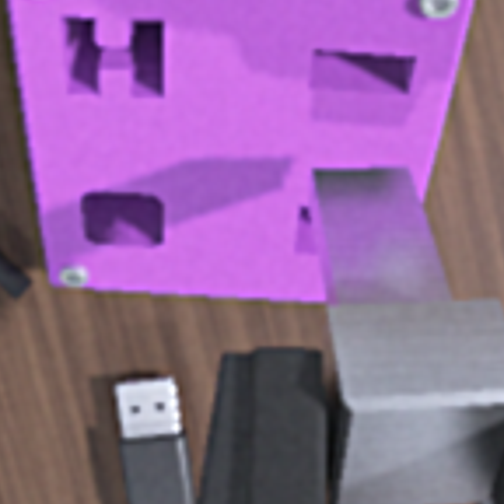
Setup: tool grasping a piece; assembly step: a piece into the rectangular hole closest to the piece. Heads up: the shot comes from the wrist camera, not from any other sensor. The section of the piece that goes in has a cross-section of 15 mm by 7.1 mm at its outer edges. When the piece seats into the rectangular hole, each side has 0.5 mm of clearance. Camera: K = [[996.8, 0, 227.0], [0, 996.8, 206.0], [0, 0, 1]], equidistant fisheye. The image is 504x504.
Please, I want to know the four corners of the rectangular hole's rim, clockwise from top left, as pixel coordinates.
[312, 49], [416, 56], [408, 95], [308, 88]

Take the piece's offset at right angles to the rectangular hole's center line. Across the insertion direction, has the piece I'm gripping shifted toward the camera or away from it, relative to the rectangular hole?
It has shifted away from the camera.

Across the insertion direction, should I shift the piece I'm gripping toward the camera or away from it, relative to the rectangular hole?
I should shift it toward the camera.

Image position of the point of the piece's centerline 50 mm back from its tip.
[422, 445]

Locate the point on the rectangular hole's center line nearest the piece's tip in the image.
[366, 132]

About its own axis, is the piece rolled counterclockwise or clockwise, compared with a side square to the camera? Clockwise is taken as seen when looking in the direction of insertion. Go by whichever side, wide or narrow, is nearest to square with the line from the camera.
clockwise

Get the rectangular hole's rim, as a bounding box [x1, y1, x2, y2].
[308, 49, 416, 95]

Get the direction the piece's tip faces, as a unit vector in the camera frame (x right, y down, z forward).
[-0.05, -0.62, 0.79]

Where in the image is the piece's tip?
[358, 186]

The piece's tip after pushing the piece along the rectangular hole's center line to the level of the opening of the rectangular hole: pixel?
[354, 126]

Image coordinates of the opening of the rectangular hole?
[361, 72]

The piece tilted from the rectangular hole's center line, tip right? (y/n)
no

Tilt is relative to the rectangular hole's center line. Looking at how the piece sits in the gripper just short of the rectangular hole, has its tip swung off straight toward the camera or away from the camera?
Its tip has swung 10° away from the camera.

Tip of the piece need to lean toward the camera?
Yes

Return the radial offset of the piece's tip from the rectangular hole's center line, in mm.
11.5 mm
